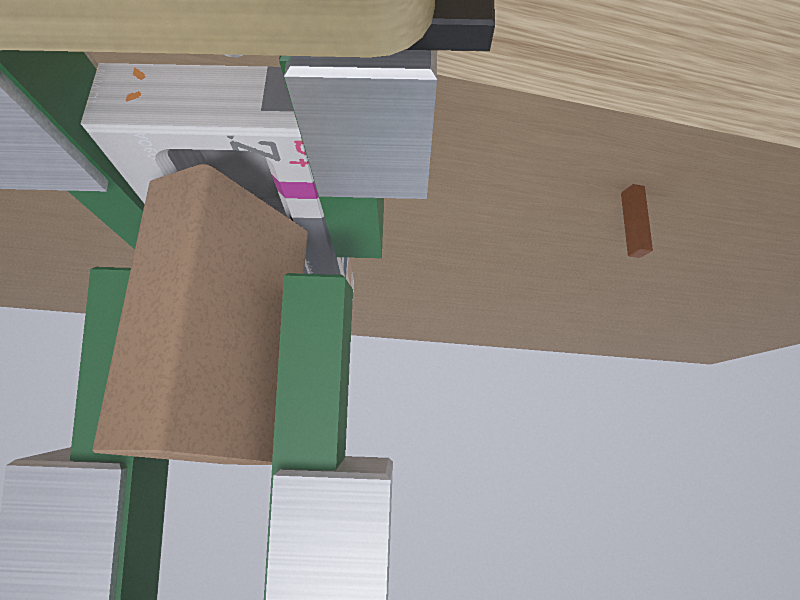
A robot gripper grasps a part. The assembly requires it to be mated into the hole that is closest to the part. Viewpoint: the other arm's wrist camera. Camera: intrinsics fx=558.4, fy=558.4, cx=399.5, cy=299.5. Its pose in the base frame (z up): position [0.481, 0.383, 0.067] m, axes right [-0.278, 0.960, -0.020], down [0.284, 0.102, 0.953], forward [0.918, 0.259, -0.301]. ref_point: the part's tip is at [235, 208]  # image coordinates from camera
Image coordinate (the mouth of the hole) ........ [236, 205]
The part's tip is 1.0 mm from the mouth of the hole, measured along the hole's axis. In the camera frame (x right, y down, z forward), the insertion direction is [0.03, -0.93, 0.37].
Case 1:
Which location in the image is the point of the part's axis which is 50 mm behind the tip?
[202, 424]

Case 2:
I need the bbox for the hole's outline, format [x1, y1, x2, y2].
[160, 154, 294, 243]

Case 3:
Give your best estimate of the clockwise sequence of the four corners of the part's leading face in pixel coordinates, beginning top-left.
[145, 180], [206, 160], [311, 232], [256, 244]

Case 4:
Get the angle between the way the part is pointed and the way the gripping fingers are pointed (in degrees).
12°

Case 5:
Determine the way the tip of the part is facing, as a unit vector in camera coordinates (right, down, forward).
[0.04, -0.94, 0.33]

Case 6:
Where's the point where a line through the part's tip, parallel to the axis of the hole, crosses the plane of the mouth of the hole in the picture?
[235, 205]

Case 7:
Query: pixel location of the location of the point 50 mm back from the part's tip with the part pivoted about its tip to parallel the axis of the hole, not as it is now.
[200, 423]

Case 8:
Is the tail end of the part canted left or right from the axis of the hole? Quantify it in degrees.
0°

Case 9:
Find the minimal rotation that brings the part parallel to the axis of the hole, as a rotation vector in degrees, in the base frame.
[0, -3, 0]

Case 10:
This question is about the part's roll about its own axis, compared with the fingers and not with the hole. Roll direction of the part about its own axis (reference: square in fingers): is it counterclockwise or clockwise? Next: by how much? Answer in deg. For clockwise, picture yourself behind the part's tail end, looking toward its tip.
counterclockwise, 28°

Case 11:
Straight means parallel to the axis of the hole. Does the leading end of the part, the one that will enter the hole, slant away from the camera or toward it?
toward

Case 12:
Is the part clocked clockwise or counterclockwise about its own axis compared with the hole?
counterclockwise

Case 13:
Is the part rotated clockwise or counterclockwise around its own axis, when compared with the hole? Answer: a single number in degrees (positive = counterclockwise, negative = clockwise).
28

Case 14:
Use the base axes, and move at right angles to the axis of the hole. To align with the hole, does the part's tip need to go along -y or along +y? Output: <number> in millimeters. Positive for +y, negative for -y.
0.1

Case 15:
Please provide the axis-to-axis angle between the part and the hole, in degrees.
3°
